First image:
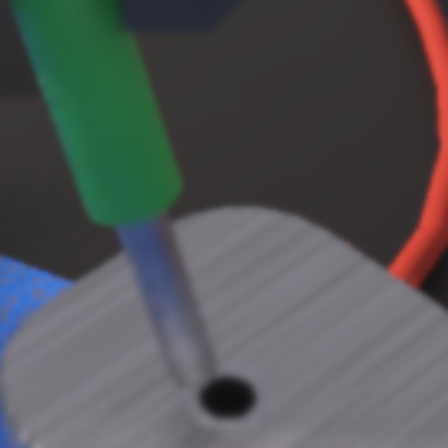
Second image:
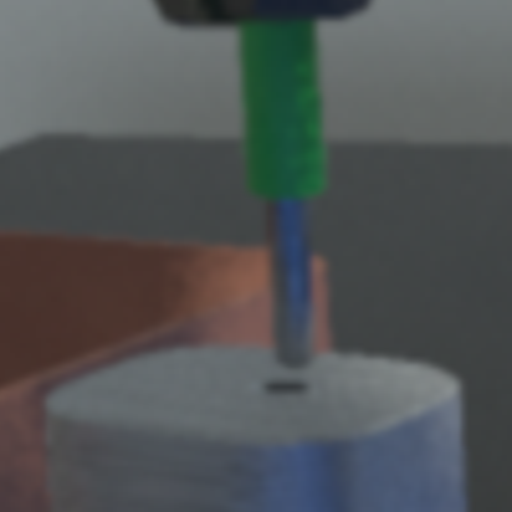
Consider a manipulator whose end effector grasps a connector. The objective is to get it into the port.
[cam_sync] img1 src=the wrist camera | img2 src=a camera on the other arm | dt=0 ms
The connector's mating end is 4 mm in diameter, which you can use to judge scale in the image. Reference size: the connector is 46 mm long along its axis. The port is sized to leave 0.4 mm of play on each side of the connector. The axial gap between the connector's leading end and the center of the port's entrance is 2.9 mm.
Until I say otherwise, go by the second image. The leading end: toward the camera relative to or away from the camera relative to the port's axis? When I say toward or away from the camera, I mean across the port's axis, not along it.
toward
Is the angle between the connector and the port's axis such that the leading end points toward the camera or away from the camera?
away
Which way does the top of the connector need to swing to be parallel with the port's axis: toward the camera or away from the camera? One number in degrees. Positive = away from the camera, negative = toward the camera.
12
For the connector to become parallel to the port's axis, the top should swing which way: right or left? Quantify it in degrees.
0°
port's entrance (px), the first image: (227, 397)
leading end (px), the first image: (196, 375)
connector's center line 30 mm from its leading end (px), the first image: (86, 59)
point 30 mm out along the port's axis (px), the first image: (203, 94)
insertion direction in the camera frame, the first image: [0.12, 0.87, 0.48]
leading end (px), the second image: (295, 362)
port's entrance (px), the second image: (285, 387)
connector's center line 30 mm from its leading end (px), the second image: (279, 64)
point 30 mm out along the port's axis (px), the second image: (268, 77)
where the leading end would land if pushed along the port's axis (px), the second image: (296, 392)
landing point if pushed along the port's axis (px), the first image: (198, 400)
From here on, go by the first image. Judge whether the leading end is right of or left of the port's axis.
left
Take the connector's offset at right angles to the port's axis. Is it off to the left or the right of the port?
left
